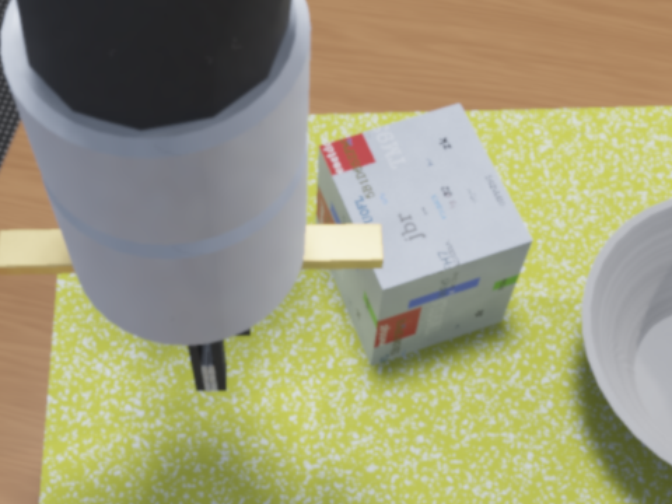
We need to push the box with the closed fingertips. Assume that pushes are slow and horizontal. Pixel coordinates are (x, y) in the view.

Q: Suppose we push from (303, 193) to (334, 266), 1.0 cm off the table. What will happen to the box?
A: It slides, and turns counterclockwise by about 30° (seen from above).
